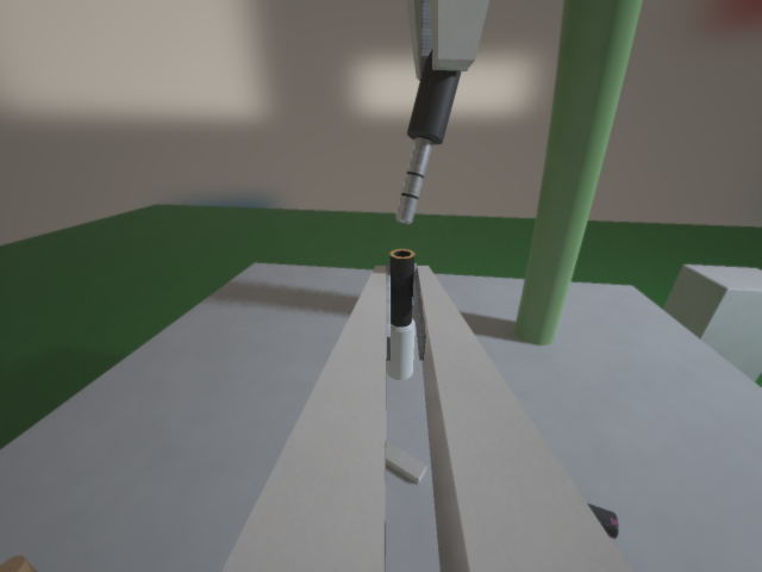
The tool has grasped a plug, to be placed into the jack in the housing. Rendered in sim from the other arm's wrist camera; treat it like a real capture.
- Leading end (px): (403, 222)
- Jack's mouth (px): (402, 253)
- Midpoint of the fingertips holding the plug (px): (442, 75)
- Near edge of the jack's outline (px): (402, 257)
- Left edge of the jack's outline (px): (393, 253)
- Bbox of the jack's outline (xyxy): [393, 250, 411, 257]
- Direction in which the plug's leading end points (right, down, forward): [-0.25, 0.96, 0.16]
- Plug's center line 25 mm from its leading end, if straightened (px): (404, 148)
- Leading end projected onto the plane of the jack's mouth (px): (402, 253)
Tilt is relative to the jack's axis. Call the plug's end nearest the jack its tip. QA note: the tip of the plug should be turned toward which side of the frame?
Right
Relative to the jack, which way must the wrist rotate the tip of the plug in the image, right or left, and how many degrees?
Right, 13.4 degrees
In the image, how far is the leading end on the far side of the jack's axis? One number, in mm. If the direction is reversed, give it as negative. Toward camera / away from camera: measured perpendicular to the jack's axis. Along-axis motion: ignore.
0
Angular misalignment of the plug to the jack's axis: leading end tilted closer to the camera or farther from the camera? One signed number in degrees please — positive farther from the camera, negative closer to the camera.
-18.4
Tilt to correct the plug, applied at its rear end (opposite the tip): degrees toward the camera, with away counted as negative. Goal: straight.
18.4°
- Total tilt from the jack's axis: 22.6°
